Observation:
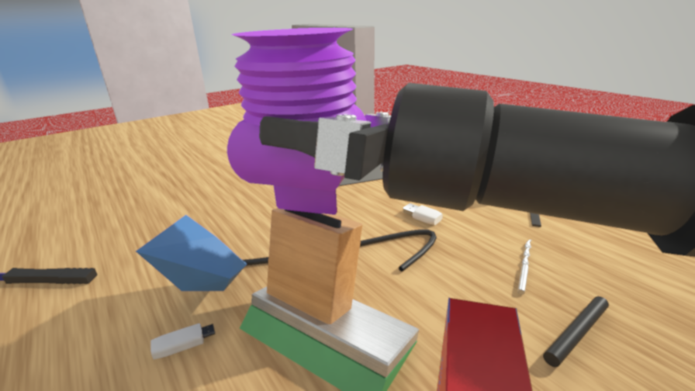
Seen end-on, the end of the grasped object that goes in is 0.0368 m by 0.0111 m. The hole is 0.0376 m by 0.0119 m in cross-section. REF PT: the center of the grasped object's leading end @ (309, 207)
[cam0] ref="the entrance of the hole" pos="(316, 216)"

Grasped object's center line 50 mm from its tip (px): (301, 122)
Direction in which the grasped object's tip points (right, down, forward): [0.04, 0.89, 0.46]
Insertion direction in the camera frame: [-0.11, 0.96, 0.26]
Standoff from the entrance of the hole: 0.45 cm
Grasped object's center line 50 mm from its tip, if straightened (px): (317, 119)
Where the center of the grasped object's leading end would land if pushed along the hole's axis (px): (308, 214)
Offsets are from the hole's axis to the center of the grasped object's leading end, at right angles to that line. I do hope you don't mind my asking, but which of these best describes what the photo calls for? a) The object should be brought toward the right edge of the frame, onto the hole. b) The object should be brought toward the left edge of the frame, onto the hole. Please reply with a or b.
a
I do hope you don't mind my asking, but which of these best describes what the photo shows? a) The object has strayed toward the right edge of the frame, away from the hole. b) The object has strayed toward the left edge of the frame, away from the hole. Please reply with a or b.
b
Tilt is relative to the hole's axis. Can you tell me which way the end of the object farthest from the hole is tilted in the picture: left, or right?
Left
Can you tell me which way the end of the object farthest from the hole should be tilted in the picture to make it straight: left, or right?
Right
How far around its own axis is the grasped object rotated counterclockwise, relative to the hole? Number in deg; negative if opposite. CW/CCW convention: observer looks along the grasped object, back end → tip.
18
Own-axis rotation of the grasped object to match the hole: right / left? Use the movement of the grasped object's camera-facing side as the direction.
Left
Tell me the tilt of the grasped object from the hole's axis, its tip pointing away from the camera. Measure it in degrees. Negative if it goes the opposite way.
12
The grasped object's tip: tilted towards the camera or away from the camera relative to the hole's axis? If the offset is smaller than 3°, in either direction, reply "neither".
Away
